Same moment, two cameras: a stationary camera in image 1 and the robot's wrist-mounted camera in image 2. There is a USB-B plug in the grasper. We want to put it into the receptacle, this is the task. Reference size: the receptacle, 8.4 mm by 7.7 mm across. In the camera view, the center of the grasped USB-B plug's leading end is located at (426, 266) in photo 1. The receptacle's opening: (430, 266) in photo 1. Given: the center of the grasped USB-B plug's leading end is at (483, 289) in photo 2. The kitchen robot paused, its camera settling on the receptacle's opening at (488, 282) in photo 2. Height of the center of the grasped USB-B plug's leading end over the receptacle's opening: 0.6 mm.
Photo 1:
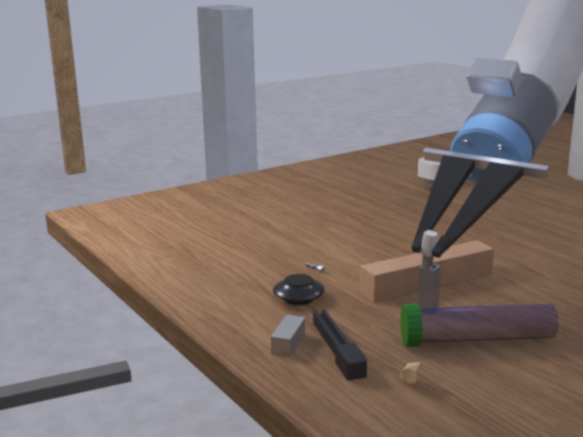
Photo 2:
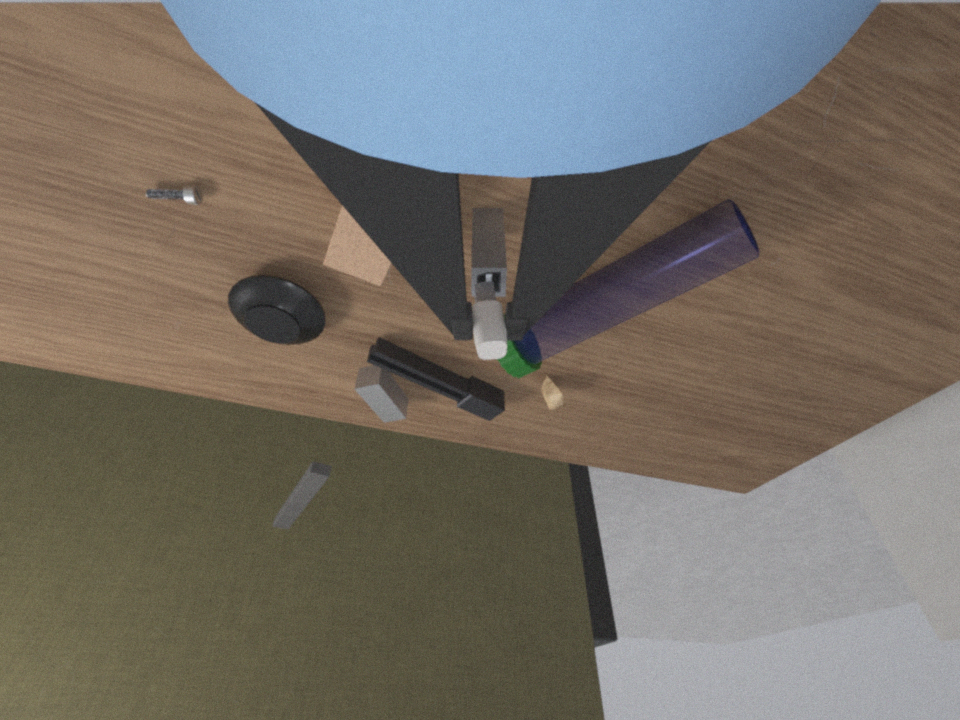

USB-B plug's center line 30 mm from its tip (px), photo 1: (430, 235)
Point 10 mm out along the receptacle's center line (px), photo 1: (430, 255)
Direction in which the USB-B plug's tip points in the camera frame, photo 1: [-0.04, 0.91, 0.41]
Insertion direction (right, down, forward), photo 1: [0.01, 0.94, 0.34]
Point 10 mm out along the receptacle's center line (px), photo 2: (489, 299)
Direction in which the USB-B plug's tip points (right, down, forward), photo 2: [-0.09, -0.77, 0.63]
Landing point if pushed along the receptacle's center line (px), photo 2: (483, 288)
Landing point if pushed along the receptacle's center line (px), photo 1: (426, 267)
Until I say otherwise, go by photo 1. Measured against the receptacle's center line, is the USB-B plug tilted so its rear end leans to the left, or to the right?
Right
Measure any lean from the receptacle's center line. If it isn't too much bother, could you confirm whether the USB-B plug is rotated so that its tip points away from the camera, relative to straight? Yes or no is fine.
Yes
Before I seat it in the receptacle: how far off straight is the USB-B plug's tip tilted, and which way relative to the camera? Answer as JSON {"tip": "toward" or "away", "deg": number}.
{"tip": "away", "deg": 4}
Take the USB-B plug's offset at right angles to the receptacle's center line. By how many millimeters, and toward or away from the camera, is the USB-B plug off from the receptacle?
1.8 mm toward the camera.
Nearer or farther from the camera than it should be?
nearer
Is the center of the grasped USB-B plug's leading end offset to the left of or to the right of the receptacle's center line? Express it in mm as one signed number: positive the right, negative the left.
-3.1
